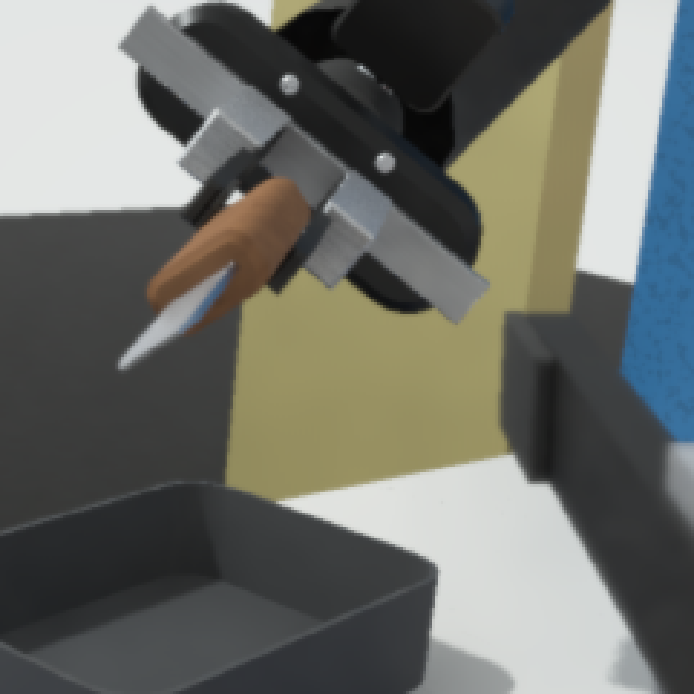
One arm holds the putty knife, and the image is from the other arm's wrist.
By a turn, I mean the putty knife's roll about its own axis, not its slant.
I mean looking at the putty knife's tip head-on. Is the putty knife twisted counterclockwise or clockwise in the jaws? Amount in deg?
clockwise, 16.8°
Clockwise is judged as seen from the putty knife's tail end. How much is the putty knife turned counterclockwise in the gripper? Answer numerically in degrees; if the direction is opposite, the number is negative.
16.8
